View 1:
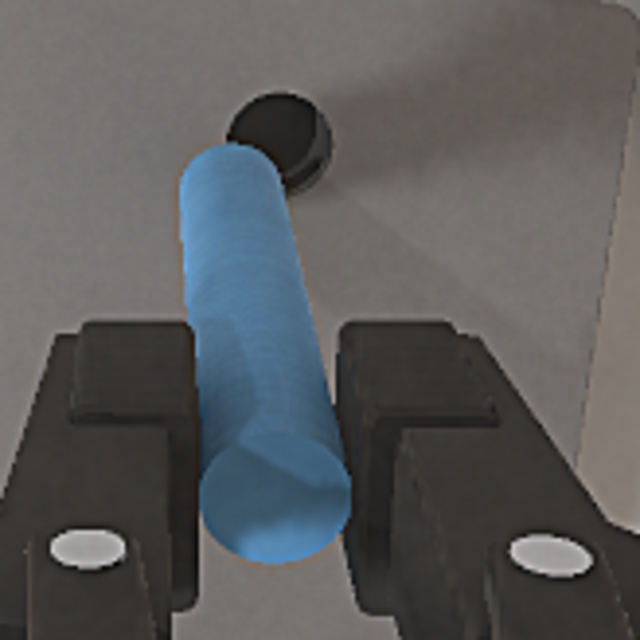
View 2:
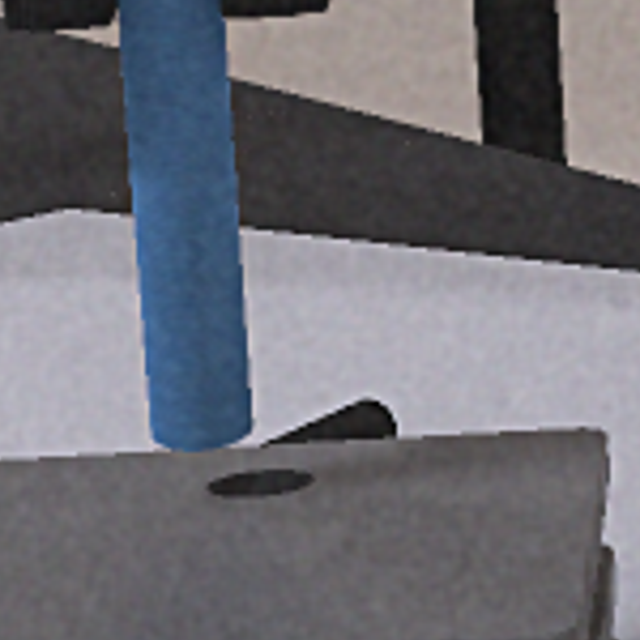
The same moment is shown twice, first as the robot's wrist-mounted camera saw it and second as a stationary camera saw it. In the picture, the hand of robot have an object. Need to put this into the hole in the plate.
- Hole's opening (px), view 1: (279, 145)
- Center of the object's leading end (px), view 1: (230, 192)
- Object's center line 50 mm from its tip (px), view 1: (259, 393)
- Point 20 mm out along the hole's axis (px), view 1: (292, 168)
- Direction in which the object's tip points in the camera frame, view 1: [0.07, -0.40, 0.91]
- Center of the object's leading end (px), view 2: (202, 429)
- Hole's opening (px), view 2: (260, 483)
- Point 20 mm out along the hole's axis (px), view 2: (249, 322)
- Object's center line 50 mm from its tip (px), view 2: (173, 38)
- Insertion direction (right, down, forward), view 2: [0.05, 0.99, 0.09]
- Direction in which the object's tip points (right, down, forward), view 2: [0.02, 0.95, 0.30]
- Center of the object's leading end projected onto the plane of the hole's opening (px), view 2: (206, 496)
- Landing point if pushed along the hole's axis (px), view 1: (227, 181)
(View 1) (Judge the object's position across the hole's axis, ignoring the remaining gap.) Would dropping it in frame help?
No
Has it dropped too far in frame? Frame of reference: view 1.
Yes
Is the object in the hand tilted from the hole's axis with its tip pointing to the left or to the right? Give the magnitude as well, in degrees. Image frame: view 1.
Left, 0.9°
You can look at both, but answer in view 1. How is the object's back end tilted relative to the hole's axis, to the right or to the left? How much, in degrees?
Right, 0.9°
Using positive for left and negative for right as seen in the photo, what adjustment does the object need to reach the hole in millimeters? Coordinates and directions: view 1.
-6.2 mm
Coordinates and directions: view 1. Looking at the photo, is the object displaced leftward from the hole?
Yes
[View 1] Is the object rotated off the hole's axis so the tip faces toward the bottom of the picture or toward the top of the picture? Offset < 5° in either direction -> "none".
Up
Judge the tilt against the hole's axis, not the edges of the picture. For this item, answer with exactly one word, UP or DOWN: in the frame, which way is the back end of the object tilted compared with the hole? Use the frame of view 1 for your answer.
DOWN
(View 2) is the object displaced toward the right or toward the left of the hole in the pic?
toward the left
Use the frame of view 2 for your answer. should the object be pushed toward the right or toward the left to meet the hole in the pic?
toward the right
